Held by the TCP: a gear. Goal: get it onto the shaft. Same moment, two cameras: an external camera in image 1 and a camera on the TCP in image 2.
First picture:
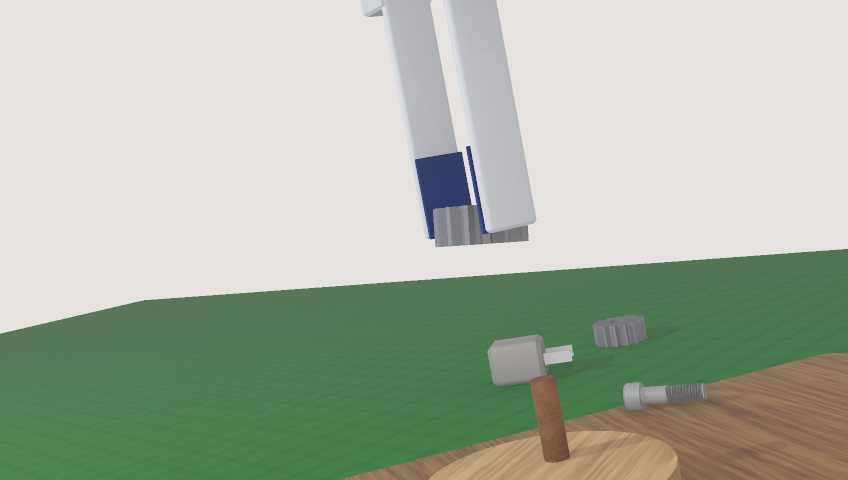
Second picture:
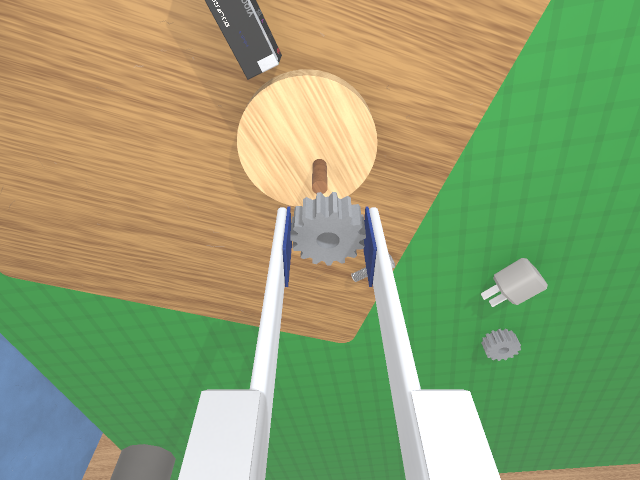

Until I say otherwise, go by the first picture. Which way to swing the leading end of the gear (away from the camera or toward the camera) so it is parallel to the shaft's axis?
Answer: away

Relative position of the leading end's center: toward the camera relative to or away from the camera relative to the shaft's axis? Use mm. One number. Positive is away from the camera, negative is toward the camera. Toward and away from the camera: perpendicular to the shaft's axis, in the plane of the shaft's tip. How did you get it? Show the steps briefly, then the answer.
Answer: The first picture: leading end at [482, 244], shaft at [542, 378]
The second picture: leading end at [327, 219], shaft at [319, 187]
Let g be the gap along the axis, d the offset away from the first picture's camera, and s the offset to the right in the first picture
s ≈ -12.1 mm
In the first picture it looks 48.3 mm out along the axis: 0.97 g + 0.22 d = 48.3
In the second picture it looks 3.4 mm across the axis (right is positive): 0.81 d - 0.59 s = 3.4
Solving: g = 50.8 mm, d = -4.6 mm
Answer: -4.6

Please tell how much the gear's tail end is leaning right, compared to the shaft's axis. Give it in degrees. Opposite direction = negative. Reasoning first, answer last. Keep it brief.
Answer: Leading end at [482, 244]
10 mm back along its center line: [480, 215]
If it were straight, that would be at [476, 215]
The difference has a component of 3.3 px right
At about 2.92 px/mm, that's 3.3 / 2.92 = 1.1 mm
Its tail end leans asin(1.1 / 10) = 6° that way, so its leading end points left
Answer: 6

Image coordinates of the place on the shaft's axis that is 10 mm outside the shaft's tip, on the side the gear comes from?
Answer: [537, 350]

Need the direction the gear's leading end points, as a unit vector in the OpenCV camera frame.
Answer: [0.07, 1.00, -0.01]

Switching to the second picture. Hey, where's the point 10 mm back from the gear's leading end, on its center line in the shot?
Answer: [327, 235]

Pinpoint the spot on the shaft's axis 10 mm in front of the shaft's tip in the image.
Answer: [319, 196]

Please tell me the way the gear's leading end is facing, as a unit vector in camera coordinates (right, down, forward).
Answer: [0.01, -0.69, 0.72]

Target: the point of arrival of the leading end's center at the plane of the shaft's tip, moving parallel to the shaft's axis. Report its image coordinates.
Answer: [325, 168]

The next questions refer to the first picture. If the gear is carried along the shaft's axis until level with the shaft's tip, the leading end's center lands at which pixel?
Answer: [508, 387]
